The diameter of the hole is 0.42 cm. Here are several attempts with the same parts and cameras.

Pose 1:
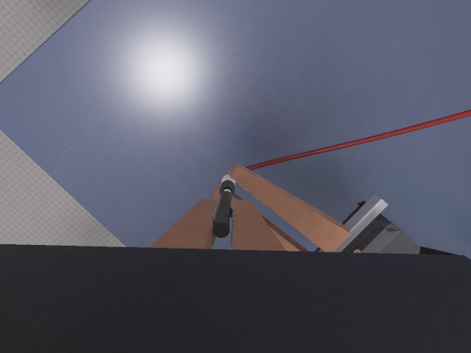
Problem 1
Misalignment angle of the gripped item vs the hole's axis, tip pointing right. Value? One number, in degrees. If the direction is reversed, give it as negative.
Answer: 0

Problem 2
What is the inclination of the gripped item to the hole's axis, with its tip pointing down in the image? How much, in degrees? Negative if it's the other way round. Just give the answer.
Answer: 0

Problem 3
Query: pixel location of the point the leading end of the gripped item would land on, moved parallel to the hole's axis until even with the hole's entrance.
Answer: (227, 191)

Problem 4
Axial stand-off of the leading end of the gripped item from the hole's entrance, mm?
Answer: Can't tell exactly from nearly end-on: about 0 to 18 mm. A side view would settle it.

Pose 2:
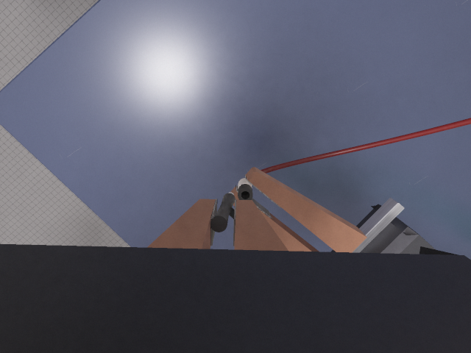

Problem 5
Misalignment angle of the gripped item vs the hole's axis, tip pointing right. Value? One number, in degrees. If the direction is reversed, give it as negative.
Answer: 3

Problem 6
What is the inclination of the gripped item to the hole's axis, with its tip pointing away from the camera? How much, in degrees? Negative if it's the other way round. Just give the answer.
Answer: 4

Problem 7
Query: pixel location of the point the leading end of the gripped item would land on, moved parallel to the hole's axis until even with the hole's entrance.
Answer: (230, 195)

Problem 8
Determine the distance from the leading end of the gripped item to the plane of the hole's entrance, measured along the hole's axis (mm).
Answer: 2 mm

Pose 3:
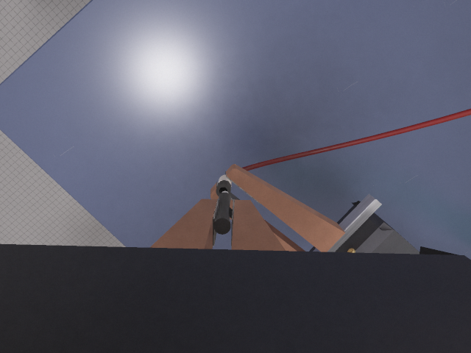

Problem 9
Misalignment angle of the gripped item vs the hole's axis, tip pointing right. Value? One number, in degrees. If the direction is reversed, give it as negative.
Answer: -1

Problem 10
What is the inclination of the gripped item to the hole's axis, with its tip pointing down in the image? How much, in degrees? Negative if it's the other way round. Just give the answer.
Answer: 3

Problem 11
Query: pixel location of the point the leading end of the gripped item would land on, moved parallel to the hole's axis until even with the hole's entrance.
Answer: (225, 191)

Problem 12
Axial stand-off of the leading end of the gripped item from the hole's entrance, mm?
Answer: Can't tell exactly from nearly end-on: about 3 to 21 mm. A side view would settle it.

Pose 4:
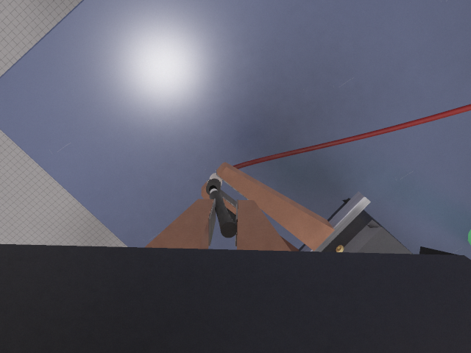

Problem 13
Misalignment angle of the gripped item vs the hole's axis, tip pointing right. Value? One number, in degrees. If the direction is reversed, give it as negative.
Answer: -10

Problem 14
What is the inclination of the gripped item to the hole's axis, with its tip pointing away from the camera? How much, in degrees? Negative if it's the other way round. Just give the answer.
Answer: 3

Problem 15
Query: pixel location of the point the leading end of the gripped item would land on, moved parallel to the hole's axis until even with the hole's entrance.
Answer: (215, 187)

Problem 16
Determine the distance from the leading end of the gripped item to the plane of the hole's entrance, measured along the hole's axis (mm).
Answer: 10 mm

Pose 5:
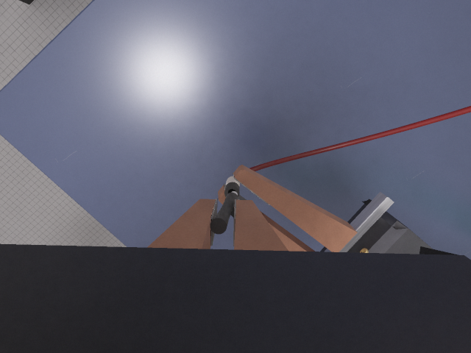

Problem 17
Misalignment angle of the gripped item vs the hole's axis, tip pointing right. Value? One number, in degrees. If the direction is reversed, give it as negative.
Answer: 5

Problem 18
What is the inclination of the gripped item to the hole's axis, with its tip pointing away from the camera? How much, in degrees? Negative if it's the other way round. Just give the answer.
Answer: 2

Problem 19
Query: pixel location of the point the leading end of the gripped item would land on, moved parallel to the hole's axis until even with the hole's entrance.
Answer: (233, 194)

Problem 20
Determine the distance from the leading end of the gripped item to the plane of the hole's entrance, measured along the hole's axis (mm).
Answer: 2 mm

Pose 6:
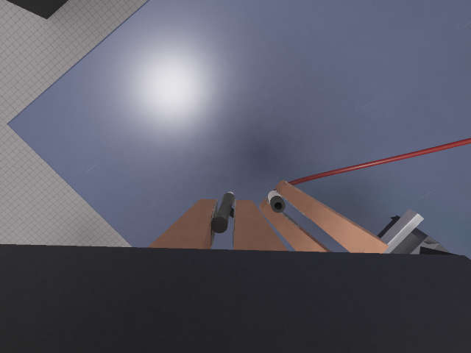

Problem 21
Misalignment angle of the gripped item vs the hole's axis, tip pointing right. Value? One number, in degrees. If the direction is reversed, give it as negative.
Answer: 3

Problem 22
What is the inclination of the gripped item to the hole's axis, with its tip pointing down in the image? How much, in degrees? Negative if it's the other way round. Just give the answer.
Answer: 1

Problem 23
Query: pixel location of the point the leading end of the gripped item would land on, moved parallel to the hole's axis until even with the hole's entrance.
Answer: (230, 190)

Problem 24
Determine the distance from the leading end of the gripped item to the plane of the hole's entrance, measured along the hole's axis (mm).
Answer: 13 mm

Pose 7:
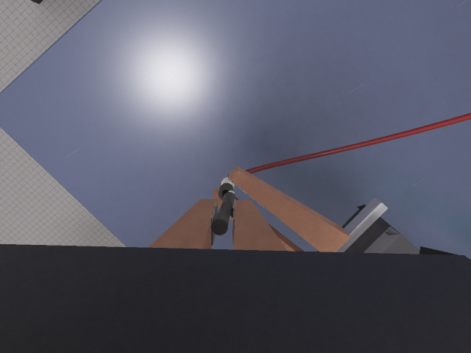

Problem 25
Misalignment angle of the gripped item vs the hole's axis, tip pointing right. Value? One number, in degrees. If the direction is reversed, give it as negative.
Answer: 2

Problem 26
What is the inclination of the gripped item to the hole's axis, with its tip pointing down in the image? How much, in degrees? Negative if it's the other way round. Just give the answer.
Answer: 1

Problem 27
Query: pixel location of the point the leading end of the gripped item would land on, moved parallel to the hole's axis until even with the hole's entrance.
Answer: (231, 192)

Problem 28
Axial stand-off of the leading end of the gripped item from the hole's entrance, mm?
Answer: Can't tell exactly from nearly end-on: about 0 to 18 mm. A side view would settle it.

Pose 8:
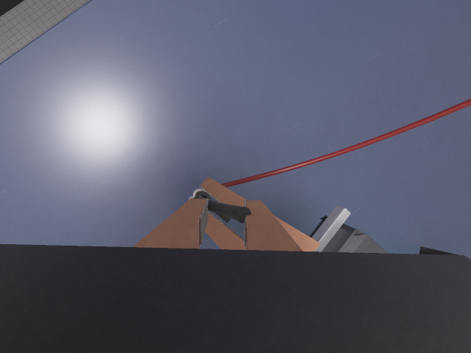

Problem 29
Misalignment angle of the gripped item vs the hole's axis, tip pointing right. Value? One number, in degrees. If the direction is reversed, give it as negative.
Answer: -19

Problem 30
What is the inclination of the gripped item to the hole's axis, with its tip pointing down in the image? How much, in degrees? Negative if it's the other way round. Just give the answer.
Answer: -1

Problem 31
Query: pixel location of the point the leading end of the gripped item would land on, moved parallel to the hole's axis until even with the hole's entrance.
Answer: (191, 200)

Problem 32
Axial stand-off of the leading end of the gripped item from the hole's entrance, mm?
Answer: Can't tell exactly from nearly end-on: about 0 to 15 mm. A side view would settle it.
